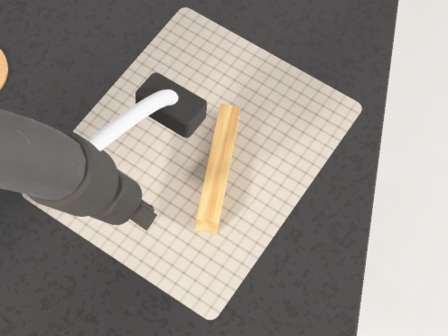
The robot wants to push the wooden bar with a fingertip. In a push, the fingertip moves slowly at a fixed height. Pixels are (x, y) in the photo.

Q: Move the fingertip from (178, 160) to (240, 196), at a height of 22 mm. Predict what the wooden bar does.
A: It slides, and turns counterclockwise by about 35° (seen from above).
